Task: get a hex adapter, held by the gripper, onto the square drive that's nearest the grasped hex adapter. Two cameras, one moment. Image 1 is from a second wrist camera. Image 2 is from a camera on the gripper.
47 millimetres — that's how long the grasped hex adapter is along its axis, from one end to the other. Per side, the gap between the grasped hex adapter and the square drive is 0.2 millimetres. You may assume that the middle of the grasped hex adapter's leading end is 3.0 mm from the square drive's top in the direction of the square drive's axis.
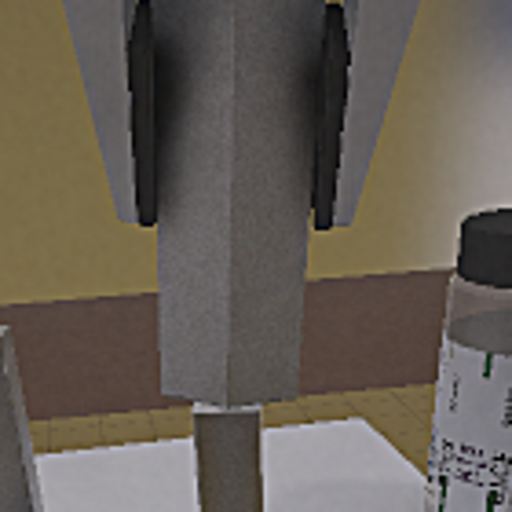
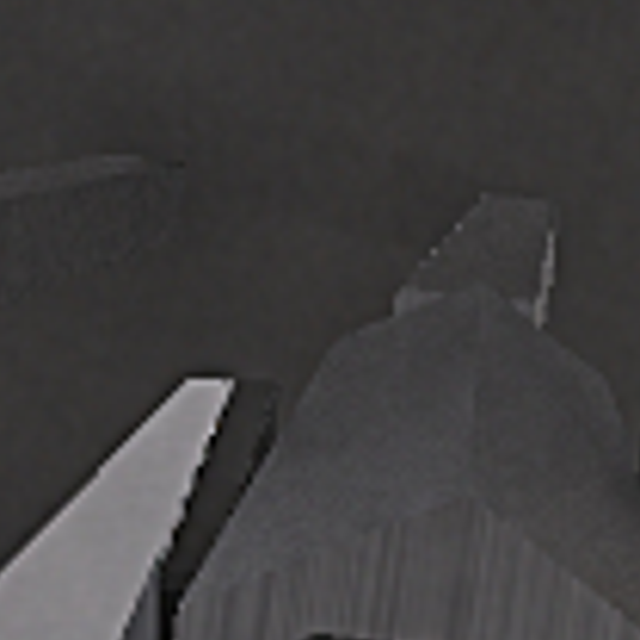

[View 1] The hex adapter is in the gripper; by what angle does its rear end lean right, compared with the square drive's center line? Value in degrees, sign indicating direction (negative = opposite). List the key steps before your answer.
Leading end at (230, 386)
30 mm back along its center line: (237, 97)
If it were straight, that would be at (220, 98)
The difference has a component of 16.9 px right
At about 8.94 px/mm, that's 16.9 / 8.94 = 1.9 mm
Its rear end leans asin(1.9 / 30) = 4° that way, so its leading end points left
So: 4

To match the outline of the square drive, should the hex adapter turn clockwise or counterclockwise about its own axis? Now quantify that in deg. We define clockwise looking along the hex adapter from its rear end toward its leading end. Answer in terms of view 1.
counterclockwise, 3°

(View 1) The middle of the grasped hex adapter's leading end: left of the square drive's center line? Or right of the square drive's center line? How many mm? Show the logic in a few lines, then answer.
Leading end at (230, 386), square drive at (227, 401)
Gap along the axis ≈ 3.0 mm
Pushed straight on, it lands at (231, 409)
Its miss has a component of 4.2 px right
Scale that way ≈ 7.19 px/mm
Offset = 4.2 / 7.19 = 0.6 mm
So: right, 0.6 mm

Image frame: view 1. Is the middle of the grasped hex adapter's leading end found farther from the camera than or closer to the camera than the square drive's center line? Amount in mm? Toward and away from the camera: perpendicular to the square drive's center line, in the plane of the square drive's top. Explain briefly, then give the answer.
View 1: leading end at (230, 386), square drive at (227, 401)
View 2: leading end at (459, 435), square drive at (459, 366)
Let g be the gap along the axis, d the offset away from view 1's camera, and s the offset to the right in view 1
s ≈ 0.6 mm
In view 1 it looks 1.9 mm out along the axis: 0.96 g + 0.27 d = 1.9
In view 2 it looks 4.1 mm out along the axis: 0.21 g - 0.92 d - 0.32 s = 4.1
Solving: g = 3.1 mm, d = -4.0 mm
So: closer, 4.0 mm
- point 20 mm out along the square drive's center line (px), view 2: (426, 440)
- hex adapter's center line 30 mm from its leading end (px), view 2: (442, 608)
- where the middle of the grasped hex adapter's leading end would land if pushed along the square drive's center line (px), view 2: (463, 424)

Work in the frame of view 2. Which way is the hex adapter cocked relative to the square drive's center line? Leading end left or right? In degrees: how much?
left, 4°

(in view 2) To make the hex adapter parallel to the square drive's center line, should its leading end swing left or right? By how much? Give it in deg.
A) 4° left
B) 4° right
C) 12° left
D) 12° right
B
